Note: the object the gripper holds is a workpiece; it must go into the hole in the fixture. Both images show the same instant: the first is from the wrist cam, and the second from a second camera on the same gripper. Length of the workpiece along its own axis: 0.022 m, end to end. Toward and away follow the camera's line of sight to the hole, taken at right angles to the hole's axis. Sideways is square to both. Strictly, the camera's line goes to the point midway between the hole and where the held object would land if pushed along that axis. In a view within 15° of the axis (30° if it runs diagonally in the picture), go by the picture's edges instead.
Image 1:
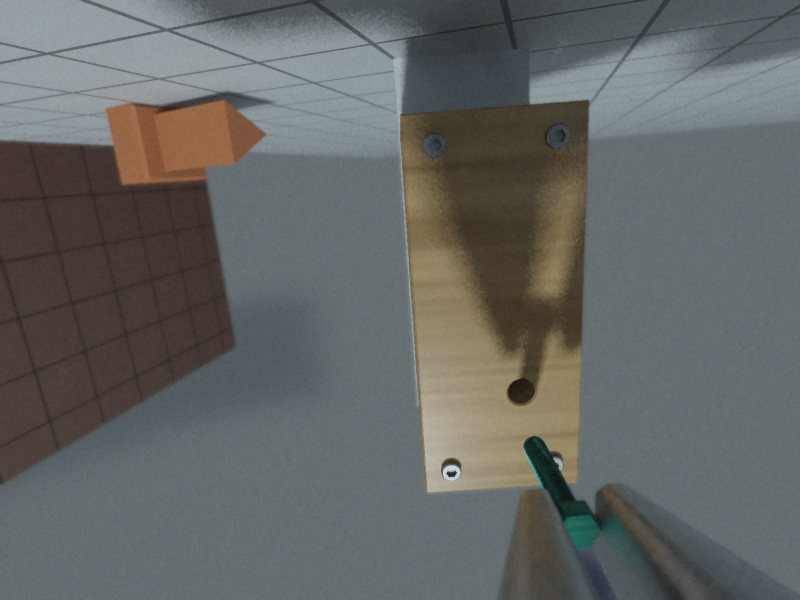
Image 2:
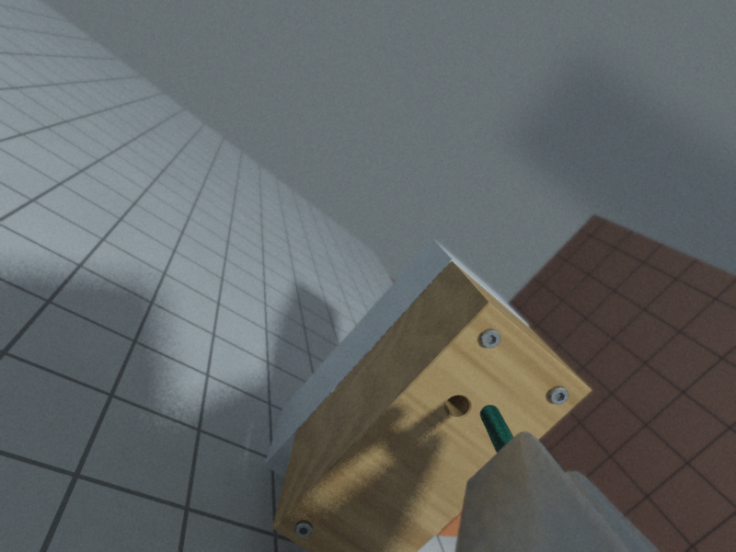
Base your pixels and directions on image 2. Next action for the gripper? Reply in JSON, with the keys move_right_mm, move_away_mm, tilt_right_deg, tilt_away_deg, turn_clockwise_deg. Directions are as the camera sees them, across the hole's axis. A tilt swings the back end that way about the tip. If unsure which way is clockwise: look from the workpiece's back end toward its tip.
{"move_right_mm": -5.5, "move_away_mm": 2.4, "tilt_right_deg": 0, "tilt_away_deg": 0, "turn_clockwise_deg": 0}
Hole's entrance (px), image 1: (521, 392)
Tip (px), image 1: (533, 445)
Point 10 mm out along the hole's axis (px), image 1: (536, 417)
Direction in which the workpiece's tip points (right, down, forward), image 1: [-0.01, -0.26, 0.96]
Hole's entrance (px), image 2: (457, 407)
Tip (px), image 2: (489, 413)
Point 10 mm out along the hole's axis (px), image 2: (468, 434)
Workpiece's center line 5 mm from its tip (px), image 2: (496, 428)
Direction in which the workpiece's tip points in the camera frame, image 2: [-0.01, -0.26, 0.96]
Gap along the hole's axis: 9.4 mm
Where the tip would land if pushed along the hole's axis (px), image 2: (477, 388)
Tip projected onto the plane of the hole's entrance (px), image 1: (520, 419)
